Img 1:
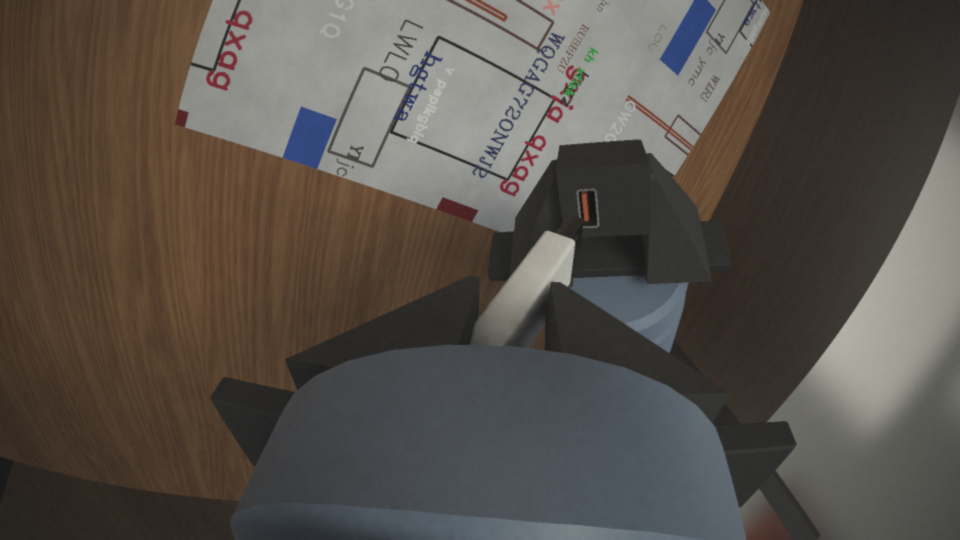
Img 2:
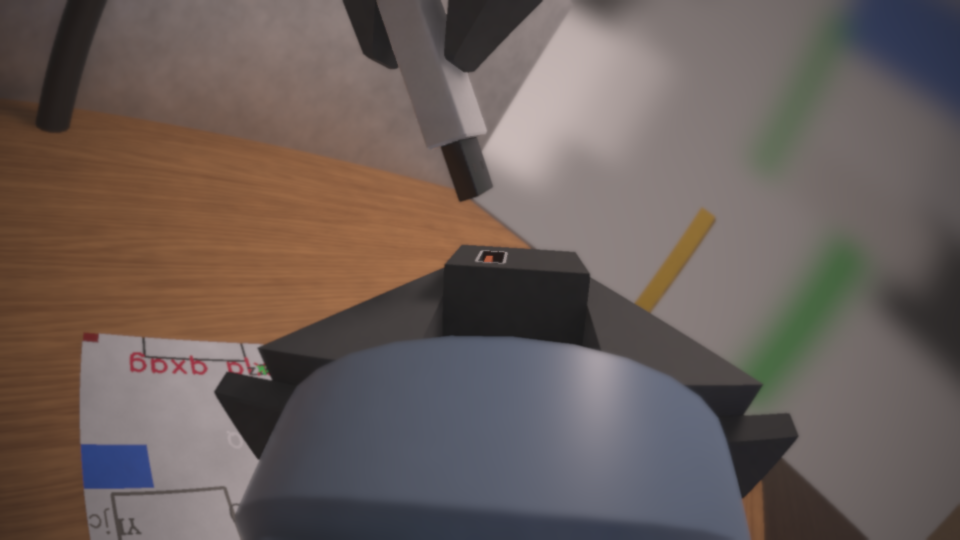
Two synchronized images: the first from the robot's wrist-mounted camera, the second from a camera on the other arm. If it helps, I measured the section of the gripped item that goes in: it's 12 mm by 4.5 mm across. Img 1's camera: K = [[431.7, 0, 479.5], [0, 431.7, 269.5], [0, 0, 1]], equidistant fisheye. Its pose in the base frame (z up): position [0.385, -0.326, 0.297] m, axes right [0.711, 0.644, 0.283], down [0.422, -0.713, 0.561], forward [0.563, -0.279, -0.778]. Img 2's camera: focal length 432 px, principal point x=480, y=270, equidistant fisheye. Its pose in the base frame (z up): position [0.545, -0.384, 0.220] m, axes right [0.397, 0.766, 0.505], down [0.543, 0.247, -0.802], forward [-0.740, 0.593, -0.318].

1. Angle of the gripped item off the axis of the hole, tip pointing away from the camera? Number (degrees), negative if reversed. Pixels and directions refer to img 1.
-7
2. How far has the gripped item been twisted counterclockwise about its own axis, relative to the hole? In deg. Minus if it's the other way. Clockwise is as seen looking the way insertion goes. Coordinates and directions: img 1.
-12
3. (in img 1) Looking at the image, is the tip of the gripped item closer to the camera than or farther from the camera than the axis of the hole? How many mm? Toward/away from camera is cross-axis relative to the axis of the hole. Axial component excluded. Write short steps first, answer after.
Img 1: tip at x=575, y=232, hole at x=588, y=208
Img 2: tip at x=477, y=194, hole at x=492, y=256
Let g be the gap along the axis, d the offset away from img 1's camera, and s the offset to the right in img 1
s ≈ -3.7 mm
In img 1 it looks 6.9 mm out along the axis: 0.46 g + 0.89 d + 0.03 s = 6.9
In img 2 it looks 13.0 mm out along the axis: 0.98 g - 0.18 d - 0.03 s = 13.0
Solving: g = 13.3 mm, d = 1.0 mm
Answer: 1.0 mm farther
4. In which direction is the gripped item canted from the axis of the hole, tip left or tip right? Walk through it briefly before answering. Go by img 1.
Tip at x=575, y=232
30 mm back along its center line: x=528, y=301
If it were straight, that would be at x=570, y=298
The difference has a component of 42.5 px left
At about 4.17 px/mm, that's 42.5 / 4.17 = 10.2 mm
Its tail end leans asin(10.2 / 30) = 20° that way, so its tip points right
Answer: Right
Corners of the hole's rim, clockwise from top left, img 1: x=578, y=191, x=594, y=190, x=597, y=225, x=581, y=226
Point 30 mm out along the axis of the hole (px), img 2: x=499, y=117
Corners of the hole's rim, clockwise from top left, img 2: x=483, y=250, x=505, y=252, x=502, y=263, x=477, y=261
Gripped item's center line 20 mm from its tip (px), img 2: x=447, y=106
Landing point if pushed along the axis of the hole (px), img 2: x=474, y=256
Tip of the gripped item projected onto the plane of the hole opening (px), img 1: x=576, y=211
